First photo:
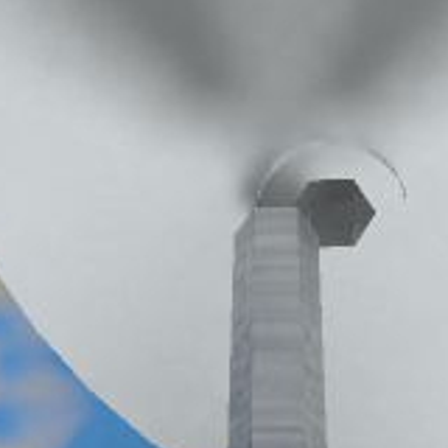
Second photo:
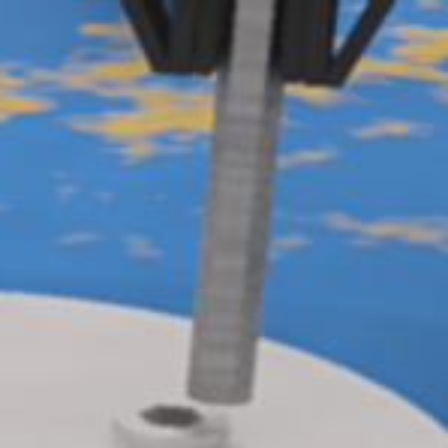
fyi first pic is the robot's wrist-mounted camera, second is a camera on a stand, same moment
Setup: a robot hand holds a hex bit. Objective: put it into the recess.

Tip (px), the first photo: (276, 231)
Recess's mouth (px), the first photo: (332, 213)
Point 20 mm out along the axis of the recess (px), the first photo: (342, 373)
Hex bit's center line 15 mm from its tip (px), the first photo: (276, 388)
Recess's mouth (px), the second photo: (171, 416)
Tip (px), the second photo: (218, 400)
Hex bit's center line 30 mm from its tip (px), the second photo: (253, 53)
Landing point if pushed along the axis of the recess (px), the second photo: (216, 419)
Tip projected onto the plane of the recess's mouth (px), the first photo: (276, 220)
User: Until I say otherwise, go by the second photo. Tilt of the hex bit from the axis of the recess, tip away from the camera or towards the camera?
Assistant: Towards
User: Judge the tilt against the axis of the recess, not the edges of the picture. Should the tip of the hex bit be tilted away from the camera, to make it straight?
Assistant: Yes
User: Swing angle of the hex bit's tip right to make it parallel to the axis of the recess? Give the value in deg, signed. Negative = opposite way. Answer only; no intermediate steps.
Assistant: 1
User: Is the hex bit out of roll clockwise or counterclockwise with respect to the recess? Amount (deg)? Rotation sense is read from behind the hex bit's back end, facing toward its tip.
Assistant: Clockwise, 2°
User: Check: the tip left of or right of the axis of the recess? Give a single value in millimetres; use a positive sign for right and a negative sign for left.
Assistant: 4.0
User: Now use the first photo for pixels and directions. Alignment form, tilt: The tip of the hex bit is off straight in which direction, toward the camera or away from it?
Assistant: The tip is off straight by 11° toward the camera.
